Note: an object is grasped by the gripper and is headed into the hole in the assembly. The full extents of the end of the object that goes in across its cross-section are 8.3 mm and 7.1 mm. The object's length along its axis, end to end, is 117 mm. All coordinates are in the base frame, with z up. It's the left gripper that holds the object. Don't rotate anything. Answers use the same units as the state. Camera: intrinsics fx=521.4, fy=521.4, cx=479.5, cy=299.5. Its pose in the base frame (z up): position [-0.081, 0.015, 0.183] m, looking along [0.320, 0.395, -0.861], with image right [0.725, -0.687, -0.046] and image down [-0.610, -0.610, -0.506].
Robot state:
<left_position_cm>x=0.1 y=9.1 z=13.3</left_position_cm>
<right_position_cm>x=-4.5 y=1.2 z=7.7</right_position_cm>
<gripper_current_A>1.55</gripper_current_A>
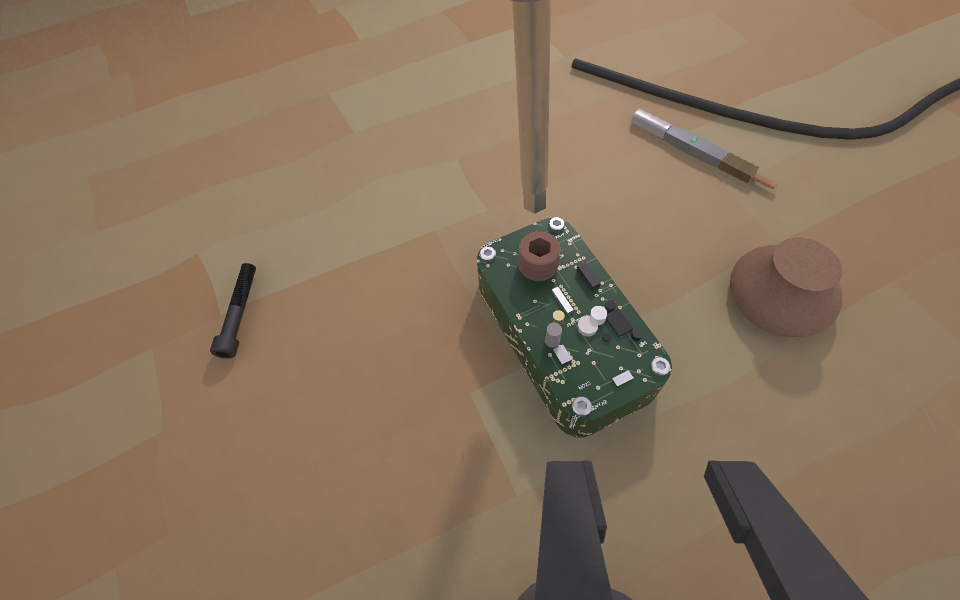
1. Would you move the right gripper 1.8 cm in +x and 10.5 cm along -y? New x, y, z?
x=-2.7 y=-9.3 z=7.7

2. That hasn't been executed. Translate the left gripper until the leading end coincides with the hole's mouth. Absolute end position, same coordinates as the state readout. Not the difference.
x=0.1 y=8.7 z=11.3
